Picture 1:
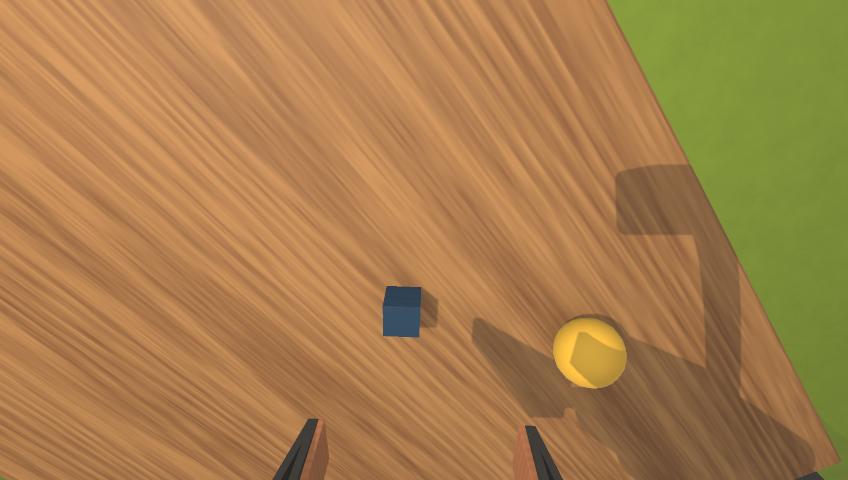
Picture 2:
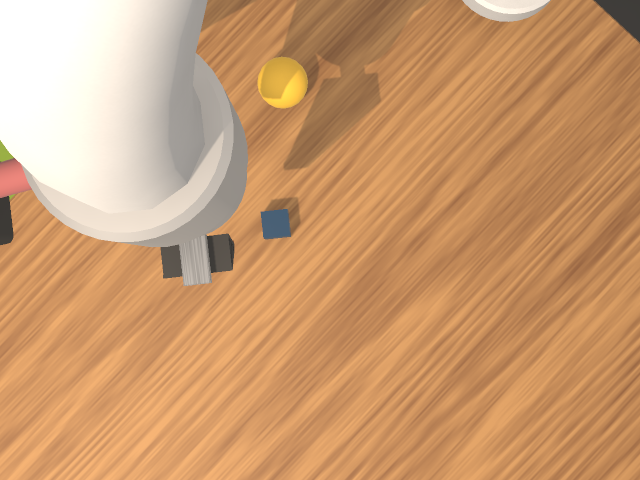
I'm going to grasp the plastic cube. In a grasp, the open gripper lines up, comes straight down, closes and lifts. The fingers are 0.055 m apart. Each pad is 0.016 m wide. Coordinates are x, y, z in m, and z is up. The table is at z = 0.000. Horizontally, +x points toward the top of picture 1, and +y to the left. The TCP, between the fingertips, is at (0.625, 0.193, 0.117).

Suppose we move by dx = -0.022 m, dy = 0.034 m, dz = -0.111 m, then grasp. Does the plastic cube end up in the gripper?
No
